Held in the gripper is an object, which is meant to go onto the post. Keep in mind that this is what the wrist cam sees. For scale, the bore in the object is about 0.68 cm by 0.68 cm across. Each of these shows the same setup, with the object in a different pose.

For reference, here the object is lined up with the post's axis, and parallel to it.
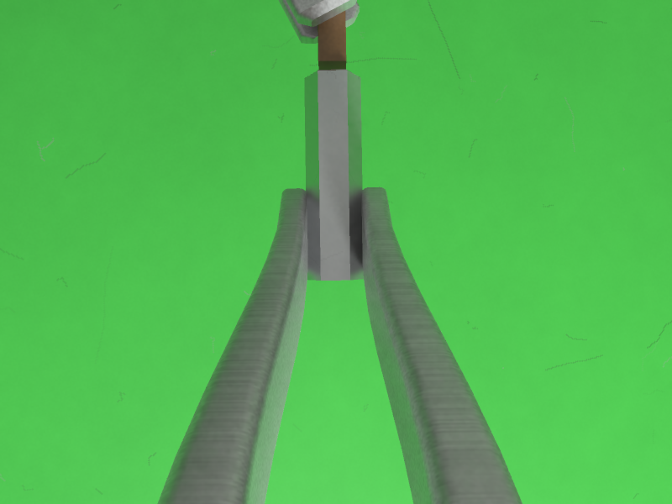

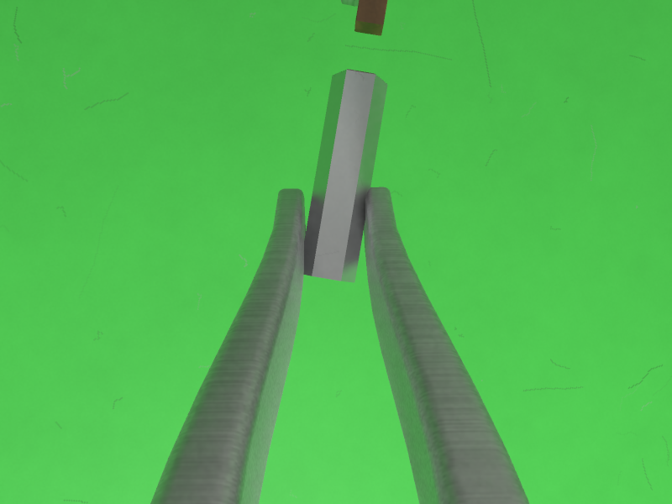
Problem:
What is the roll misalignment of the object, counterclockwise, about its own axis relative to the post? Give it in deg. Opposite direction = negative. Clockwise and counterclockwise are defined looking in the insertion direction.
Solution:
0

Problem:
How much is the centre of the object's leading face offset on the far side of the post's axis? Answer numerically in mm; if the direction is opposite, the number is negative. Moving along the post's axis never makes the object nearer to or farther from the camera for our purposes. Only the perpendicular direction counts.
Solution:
1.3

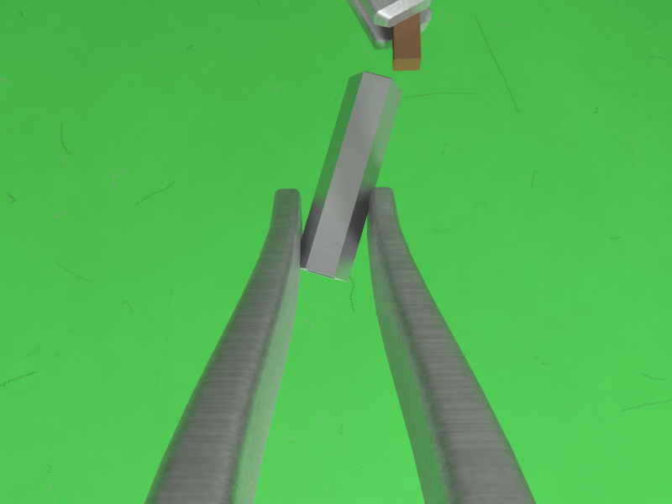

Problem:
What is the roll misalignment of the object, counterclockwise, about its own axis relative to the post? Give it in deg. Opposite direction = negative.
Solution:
-4
